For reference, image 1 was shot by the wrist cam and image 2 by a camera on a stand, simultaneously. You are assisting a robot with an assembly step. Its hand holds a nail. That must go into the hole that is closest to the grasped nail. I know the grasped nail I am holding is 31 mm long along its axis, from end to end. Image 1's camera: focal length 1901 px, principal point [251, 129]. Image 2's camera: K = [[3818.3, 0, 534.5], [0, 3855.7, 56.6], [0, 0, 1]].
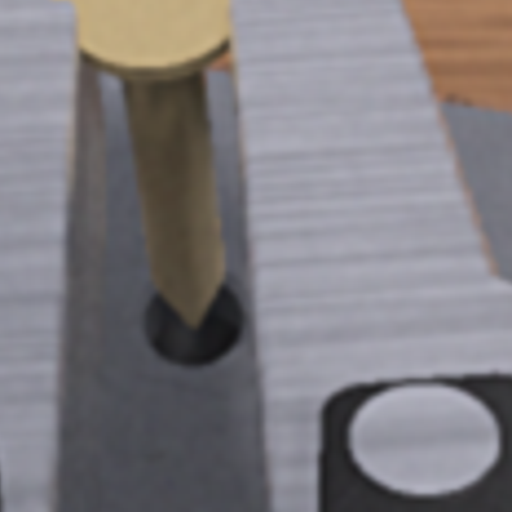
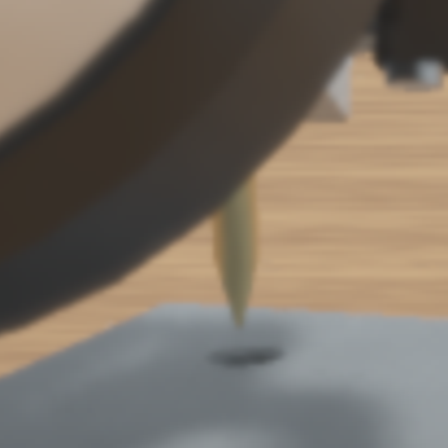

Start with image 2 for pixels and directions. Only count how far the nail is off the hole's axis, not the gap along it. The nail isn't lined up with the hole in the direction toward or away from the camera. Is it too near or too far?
Too near
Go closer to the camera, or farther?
Farther.
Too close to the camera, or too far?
Too close.
